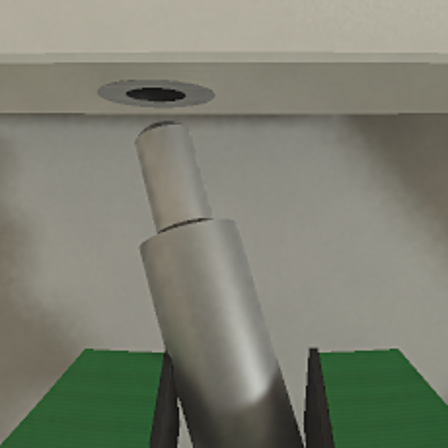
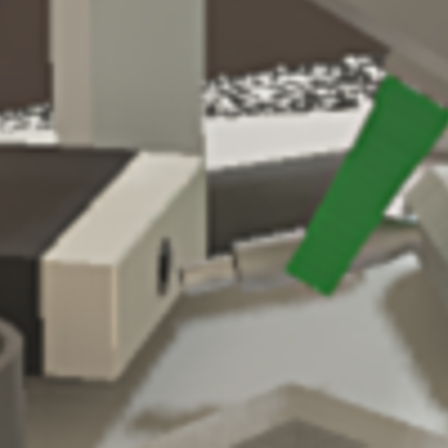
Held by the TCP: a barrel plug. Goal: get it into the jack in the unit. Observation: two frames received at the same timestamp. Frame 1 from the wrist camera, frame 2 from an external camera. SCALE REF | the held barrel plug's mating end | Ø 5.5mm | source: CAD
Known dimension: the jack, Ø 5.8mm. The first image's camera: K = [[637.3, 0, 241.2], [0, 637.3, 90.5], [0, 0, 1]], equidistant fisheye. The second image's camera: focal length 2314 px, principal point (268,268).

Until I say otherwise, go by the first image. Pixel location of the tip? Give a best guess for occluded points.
(160,129)

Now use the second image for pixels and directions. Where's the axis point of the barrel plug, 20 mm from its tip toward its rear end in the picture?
(286,259)

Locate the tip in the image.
(179,280)

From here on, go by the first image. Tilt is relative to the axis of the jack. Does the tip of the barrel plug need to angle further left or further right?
Further right

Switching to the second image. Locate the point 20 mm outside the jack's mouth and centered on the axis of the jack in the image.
(270,276)

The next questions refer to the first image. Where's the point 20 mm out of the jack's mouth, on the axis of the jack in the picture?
(152,308)

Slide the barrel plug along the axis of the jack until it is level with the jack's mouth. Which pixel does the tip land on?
(161,100)

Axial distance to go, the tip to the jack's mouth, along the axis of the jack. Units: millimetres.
3.0 mm

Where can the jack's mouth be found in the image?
(156,94)

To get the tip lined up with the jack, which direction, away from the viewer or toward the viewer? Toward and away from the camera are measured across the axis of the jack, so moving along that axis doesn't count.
toward

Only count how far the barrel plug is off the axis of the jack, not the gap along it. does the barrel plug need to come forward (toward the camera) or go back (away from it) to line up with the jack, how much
forward, 2.3 mm

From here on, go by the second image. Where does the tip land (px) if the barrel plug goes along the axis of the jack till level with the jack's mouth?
(164,279)

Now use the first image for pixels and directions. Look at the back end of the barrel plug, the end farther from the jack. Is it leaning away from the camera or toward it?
Toward it

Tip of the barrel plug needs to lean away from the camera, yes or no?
No

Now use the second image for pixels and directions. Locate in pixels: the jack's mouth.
(163,267)

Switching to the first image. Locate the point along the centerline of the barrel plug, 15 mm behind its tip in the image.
(199,278)
